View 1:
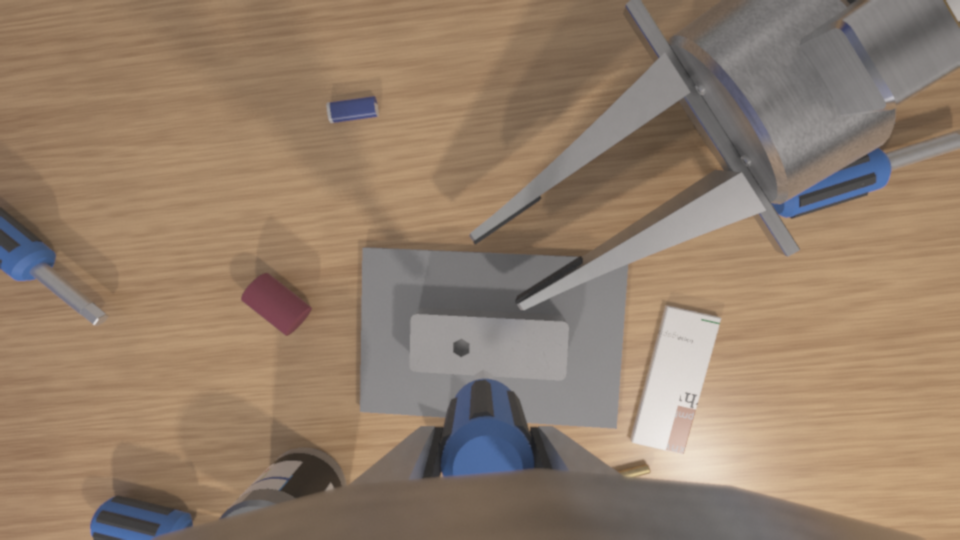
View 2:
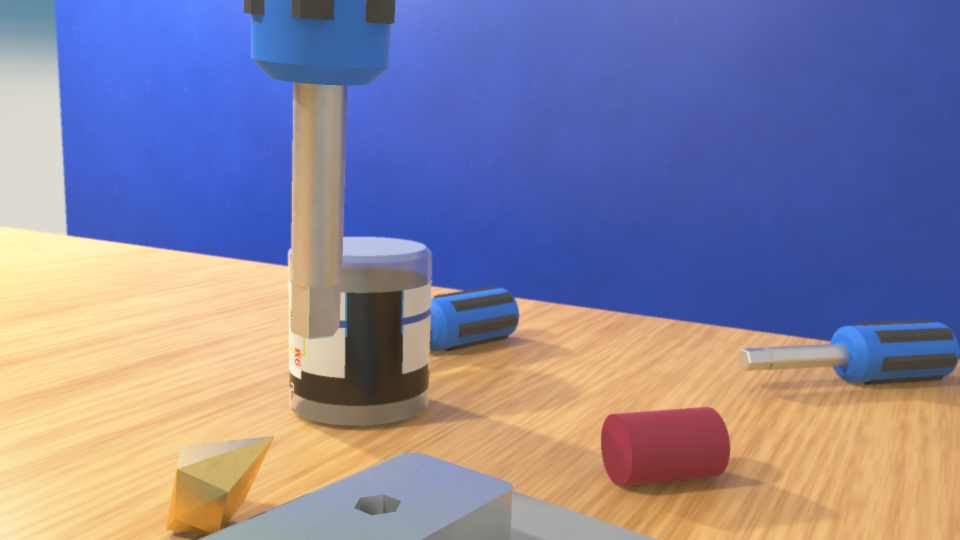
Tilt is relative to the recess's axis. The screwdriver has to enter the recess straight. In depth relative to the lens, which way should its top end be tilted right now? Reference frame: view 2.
Away from the lens

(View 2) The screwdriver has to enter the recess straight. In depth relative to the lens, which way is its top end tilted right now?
Toward the lens

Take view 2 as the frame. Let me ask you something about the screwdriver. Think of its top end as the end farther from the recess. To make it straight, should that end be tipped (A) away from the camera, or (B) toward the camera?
A

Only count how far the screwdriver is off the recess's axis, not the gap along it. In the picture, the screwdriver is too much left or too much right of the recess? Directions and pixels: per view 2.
Too much left

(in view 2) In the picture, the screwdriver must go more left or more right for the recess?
More right

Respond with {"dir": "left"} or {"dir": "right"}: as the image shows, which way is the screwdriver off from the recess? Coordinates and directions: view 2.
{"dir": "left"}

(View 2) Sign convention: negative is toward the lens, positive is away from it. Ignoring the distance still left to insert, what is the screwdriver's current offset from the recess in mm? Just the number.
-7.4

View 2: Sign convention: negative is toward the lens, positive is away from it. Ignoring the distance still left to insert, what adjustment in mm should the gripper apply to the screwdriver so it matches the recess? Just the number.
7.4
